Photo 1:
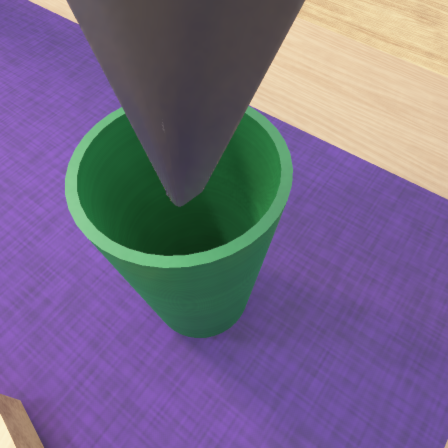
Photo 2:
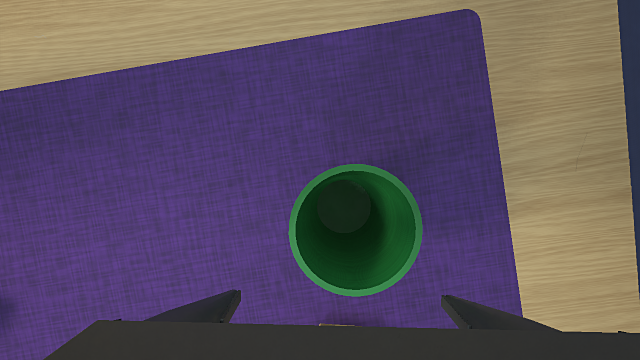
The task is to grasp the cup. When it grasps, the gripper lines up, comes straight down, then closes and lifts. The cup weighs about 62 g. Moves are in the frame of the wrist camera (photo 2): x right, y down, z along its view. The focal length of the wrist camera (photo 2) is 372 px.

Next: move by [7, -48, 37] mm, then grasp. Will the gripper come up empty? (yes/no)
yes

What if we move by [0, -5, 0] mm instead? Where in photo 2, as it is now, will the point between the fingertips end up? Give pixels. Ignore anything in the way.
[340, 286]

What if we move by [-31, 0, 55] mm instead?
[281, 267]

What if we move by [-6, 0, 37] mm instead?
[326, 275]

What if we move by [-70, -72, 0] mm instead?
[174, 126]

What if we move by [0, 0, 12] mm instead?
[339, 289]
